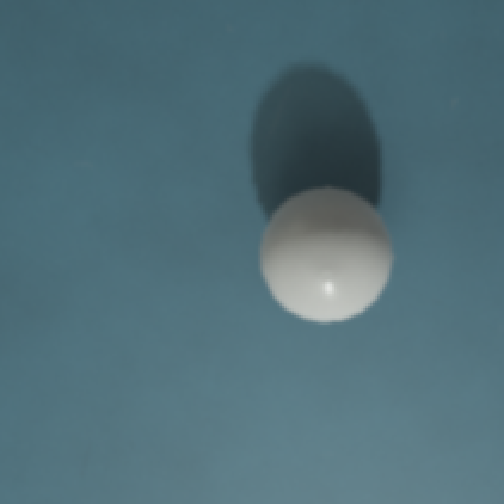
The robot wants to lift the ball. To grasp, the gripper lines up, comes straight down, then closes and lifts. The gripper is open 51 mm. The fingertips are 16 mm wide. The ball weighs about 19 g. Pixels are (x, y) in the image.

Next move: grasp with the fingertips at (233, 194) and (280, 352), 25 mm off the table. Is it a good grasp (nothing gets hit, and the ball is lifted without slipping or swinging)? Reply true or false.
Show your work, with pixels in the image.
Way in: clear.
The fingers overlap it by 9 mm from their tips.
They meet a corner or a slope.
That's too steep for friction to hold.
Answer: false
